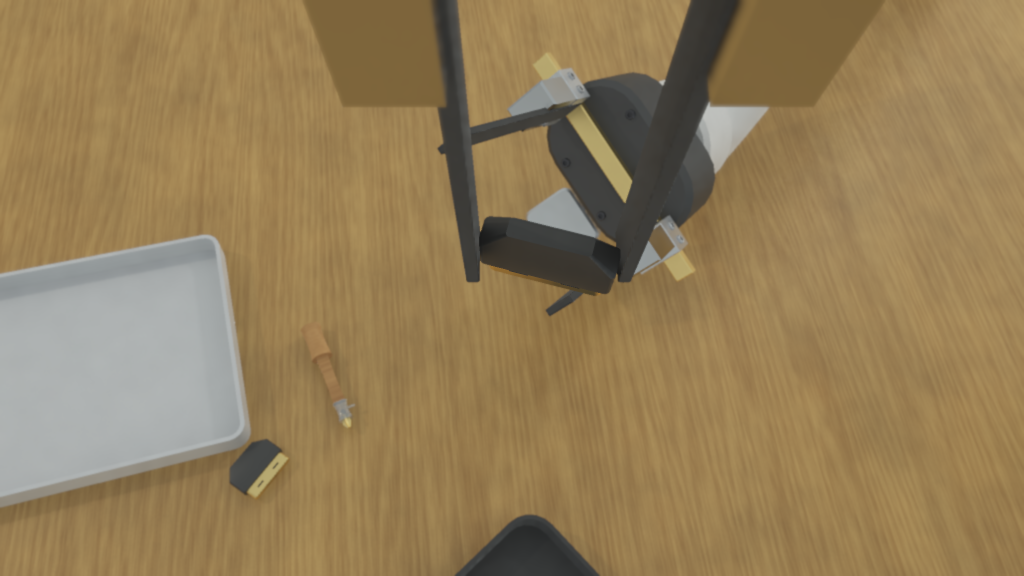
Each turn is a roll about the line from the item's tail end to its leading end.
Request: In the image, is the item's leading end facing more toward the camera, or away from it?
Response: away
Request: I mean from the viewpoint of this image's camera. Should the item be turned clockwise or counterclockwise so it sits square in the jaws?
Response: counterclockwise
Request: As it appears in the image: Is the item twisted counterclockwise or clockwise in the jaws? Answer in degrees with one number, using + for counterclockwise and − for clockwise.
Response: -15
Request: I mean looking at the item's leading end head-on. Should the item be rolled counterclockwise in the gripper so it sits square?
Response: no
